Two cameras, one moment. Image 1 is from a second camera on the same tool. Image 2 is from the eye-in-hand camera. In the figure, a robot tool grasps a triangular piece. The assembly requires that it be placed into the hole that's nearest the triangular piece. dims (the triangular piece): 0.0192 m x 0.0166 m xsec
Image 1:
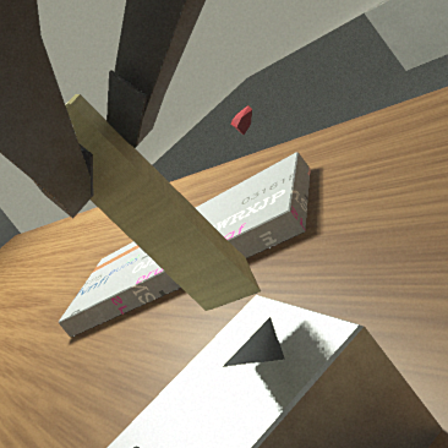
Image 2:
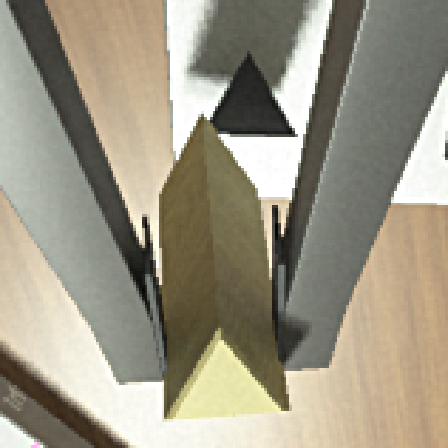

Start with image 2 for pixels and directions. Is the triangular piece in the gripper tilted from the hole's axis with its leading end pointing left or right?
left

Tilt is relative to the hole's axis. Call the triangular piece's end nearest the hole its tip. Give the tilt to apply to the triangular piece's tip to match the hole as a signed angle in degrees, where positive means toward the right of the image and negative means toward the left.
+8°

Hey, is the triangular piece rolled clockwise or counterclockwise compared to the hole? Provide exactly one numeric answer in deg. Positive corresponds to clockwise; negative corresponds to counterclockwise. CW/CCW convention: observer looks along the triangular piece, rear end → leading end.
-3

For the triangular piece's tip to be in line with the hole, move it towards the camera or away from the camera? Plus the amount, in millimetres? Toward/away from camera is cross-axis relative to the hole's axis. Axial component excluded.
6.3 mm towards

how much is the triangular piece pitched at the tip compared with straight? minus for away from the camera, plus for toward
-2°

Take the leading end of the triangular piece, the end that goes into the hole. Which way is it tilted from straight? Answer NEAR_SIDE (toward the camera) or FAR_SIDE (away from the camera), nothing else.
FAR_SIDE

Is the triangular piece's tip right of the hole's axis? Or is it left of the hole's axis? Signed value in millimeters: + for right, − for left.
-6.3

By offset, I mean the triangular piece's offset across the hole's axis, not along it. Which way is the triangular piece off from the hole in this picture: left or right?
left

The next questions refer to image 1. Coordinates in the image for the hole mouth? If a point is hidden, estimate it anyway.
(257, 346)

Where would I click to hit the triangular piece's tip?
(238, 287)

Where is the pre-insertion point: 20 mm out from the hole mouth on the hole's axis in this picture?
(210, 286)

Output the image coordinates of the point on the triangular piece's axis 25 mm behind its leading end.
(174, 224)

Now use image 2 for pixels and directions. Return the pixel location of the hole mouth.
(249, 109)

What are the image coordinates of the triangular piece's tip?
(206, 163)

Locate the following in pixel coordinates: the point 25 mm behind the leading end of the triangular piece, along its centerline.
(212, 235)

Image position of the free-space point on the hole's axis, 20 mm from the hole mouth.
(241, 161)

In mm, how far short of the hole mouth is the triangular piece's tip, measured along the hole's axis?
12.1 mm

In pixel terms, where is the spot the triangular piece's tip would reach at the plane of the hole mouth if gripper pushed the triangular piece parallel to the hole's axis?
(212, 132)

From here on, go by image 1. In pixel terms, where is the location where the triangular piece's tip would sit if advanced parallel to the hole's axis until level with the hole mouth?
(265, 322)

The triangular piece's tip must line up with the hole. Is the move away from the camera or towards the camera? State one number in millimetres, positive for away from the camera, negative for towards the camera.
-7.0
